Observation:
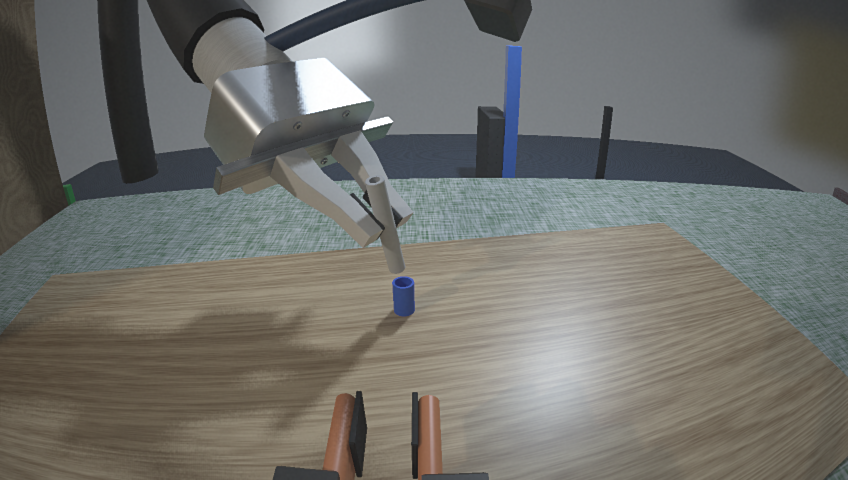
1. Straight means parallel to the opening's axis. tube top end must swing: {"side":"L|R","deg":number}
{"side":"R","deg":9}

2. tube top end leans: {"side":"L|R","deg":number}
{"side":"L","deg":9}

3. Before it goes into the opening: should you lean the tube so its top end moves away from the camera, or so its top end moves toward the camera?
away

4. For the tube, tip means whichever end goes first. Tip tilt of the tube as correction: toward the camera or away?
As correction, the tip should be tilted 12° toward the camera.

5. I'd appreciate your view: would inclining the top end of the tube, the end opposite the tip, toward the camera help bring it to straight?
No

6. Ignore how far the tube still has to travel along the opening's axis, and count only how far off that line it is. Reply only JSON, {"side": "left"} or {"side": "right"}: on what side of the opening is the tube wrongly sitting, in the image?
{"side": "left"}

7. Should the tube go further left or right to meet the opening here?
right

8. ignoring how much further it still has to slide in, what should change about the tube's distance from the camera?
make it closer

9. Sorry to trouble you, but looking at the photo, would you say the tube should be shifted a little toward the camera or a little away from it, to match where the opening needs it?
toward
